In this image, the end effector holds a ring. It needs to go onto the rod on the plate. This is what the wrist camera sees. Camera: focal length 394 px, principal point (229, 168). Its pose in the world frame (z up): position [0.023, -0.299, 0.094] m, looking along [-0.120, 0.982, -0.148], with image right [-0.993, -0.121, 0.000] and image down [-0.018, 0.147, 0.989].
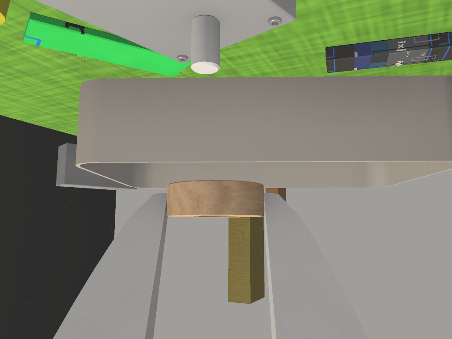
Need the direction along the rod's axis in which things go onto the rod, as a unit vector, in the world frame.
[0.00, 0.00, -1.00]

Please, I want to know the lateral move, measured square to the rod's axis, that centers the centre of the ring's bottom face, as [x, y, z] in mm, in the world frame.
[2.7, 14.8, 0.0]

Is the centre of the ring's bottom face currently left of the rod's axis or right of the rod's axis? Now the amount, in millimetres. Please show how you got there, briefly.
Leading end at (215, 185), rod at (205, 69)
Gap along the axis ≈ 42.8 mm
Pushed straight on, it lands at (216, 51)
Its miss has a component of 11.0 px right
Scale that way ≈ 2.98 px/mm
Offset = 11.0 / 2.98 = 3.7 mm
Answer: 3.7 mm right

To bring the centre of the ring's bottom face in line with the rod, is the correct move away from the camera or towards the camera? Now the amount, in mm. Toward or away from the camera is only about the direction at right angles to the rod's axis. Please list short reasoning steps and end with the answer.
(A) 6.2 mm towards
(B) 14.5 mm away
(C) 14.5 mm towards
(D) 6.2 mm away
Leading end at (215, 185), rod at (205, 69)
Gap along the axis ≈ 42.8 mm
Pushed straight on, it lands at (216, 51)
Its miss has a component of 18.1 px towards the camera
Scale that way ≈ 1.25 px/mm
Offset = 18.1 / 1.25 = 14.5 mm
Answer: B

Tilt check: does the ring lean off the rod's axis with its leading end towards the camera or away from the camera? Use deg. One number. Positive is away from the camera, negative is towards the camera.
0

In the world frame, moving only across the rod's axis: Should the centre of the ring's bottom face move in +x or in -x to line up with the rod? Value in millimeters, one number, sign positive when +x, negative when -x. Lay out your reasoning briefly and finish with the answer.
Move right ≈ -3.7 mm, along [-1.00, -0.07, 0.00]
Move away from the camera ≈ 14.5 mm, along [-0.07, 1.00, 0.00]
x: -3.7 × -1.0 + 14.5 × -0.07 = 2.7 mm
Answer: 2.7

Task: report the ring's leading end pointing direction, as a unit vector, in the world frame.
[0.00, 0.00, -1.00]

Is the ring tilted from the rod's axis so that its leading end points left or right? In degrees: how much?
0 degrees

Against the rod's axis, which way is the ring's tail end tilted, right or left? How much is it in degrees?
0 degrees
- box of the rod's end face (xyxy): [192, 64, 217, 74]
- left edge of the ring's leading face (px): (167, 185)
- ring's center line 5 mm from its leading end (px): (215, 202)
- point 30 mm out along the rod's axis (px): (204, 152)
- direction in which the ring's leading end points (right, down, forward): [0.00, -0.99, 0.15]
